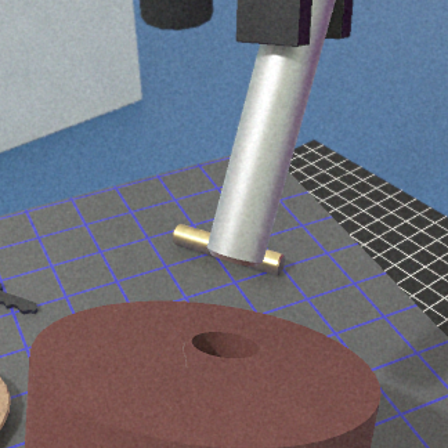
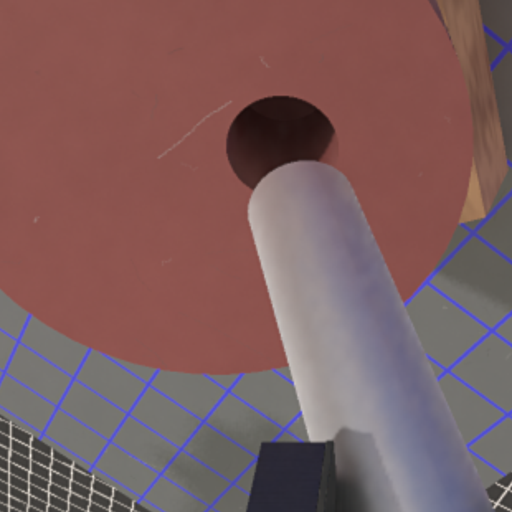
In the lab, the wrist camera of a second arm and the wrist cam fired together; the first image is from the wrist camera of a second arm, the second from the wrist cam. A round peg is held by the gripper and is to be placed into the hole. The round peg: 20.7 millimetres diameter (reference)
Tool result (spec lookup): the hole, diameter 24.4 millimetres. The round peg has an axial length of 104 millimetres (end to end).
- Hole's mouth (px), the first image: (225, 344)
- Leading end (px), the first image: (233, 259)
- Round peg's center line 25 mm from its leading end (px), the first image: (252, 191)
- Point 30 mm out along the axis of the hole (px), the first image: (235, 265)
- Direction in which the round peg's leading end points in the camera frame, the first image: [-0.25, 0.95, 0.18]
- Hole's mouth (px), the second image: (282, 149)
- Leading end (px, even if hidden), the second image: (300, 203)
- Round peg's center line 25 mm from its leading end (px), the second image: (327, 279)
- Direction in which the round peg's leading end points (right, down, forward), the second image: [-0.27, -0.64, 0.72]
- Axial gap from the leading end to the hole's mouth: 30.6 mm
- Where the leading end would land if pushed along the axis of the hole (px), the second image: (299, 134)
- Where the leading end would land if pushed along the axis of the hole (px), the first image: (223, 339)
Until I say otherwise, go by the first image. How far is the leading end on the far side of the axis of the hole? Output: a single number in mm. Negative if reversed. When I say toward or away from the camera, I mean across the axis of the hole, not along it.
+4.8
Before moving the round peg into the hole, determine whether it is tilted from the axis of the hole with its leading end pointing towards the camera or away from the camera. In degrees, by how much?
7 deg towards
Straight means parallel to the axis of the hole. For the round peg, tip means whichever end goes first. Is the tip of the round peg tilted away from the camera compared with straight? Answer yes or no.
no
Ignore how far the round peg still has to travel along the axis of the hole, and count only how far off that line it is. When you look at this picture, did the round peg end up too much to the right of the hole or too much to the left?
left
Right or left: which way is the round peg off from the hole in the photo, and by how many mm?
Left, 1.0 mm
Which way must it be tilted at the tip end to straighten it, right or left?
right
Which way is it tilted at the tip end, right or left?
left
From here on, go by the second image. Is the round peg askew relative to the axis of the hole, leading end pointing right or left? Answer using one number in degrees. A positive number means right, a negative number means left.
-10
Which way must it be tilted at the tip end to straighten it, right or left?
right
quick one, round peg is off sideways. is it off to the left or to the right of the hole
to the right
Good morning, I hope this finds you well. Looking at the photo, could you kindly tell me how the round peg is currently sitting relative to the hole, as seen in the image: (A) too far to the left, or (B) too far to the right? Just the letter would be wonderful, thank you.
B
